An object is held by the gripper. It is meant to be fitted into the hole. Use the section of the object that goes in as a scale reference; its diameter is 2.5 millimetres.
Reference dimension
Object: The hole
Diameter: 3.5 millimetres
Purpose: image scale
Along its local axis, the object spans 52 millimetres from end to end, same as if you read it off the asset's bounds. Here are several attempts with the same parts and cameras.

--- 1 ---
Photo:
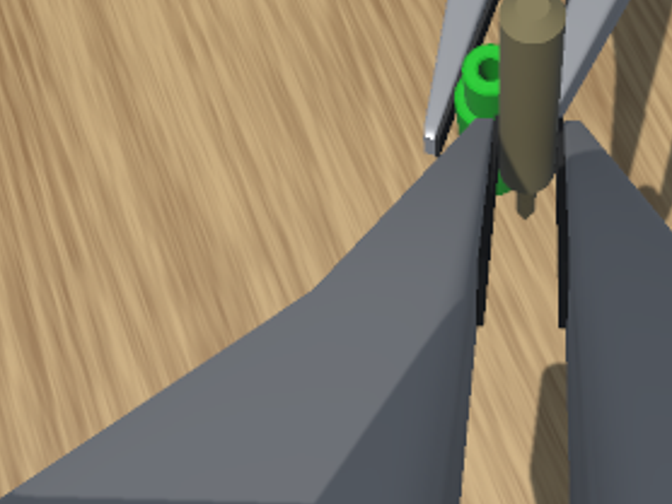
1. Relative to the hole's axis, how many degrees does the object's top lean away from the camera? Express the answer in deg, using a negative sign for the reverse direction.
6
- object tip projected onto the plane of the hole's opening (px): [525, 241]

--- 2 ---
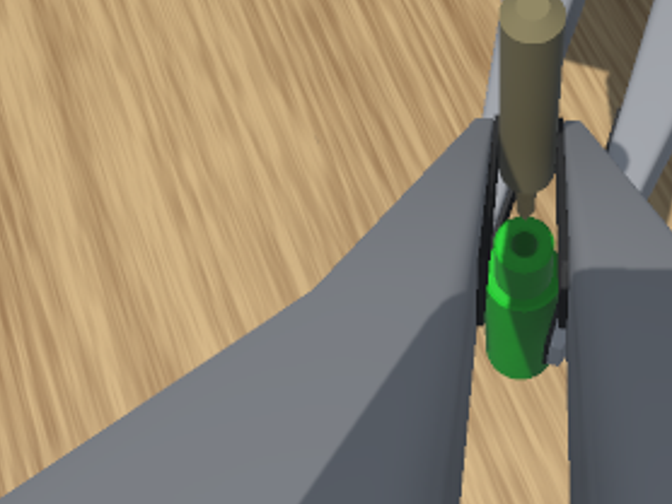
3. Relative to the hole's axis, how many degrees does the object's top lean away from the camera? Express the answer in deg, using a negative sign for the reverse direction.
0
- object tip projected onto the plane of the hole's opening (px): [524, 243]

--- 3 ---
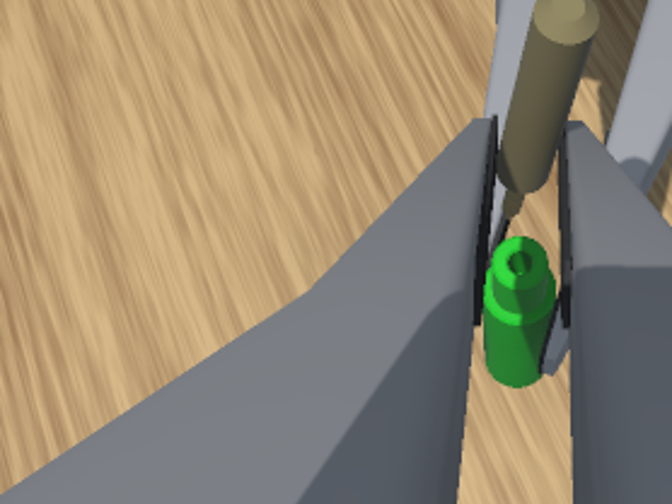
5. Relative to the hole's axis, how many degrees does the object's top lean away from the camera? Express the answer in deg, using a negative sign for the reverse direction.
0
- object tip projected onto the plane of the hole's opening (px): [507, 281]

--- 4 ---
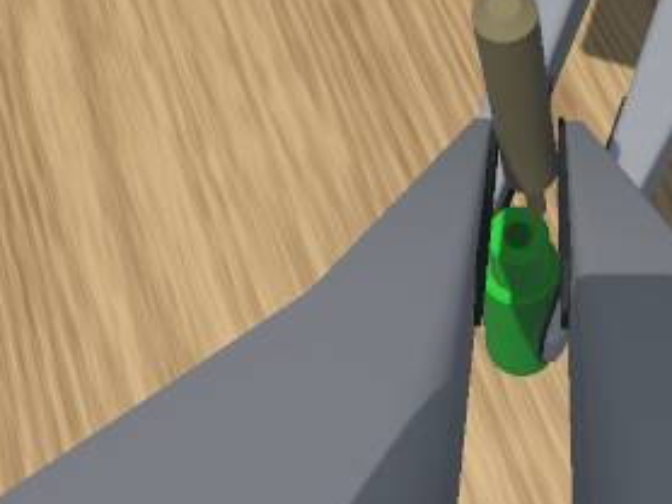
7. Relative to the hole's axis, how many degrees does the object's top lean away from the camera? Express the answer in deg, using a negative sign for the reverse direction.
0
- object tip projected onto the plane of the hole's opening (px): [539, 225]

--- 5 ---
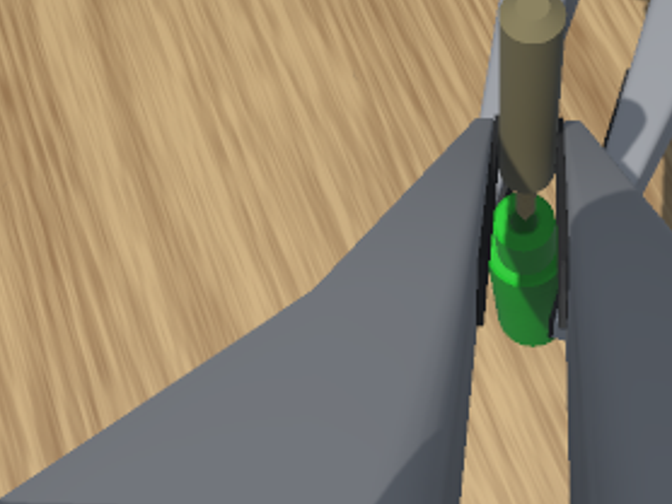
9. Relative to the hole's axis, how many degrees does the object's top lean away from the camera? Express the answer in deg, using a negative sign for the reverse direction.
3
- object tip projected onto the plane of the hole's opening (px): [525, 221]

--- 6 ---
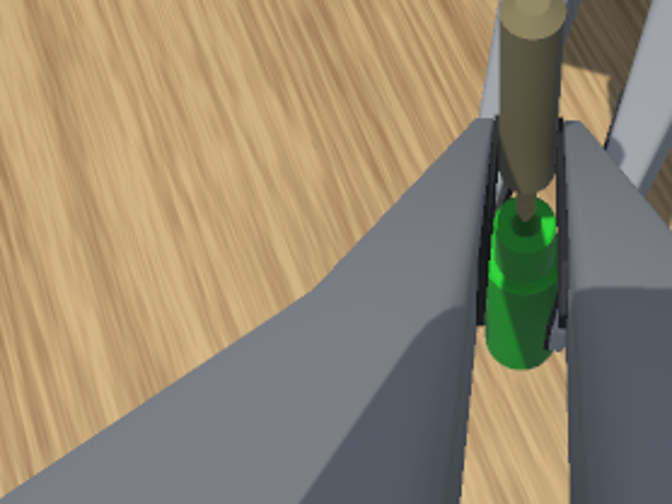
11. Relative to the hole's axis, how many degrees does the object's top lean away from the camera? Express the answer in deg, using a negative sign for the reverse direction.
0
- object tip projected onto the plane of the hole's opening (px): [525, 223]

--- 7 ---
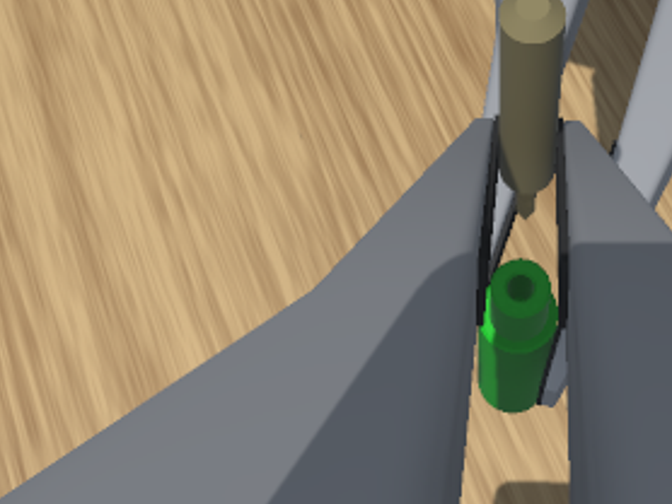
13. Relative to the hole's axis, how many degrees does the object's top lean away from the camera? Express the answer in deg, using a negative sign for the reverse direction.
1
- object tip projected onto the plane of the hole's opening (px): [523, 245]

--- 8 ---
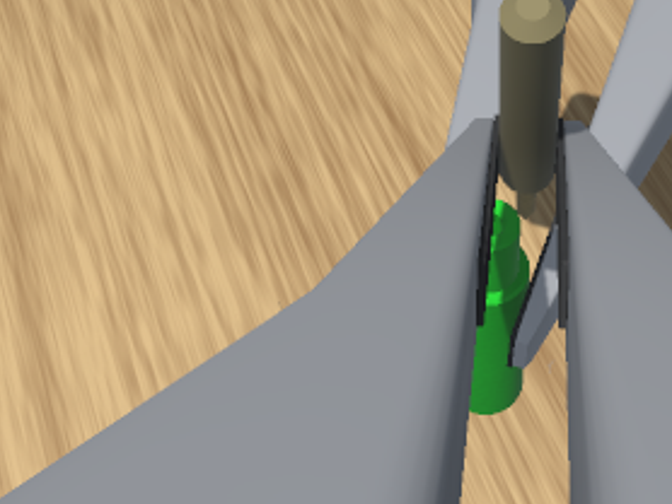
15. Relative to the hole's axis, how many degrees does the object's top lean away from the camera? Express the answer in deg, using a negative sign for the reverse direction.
-11
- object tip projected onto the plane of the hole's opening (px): [524, 224]
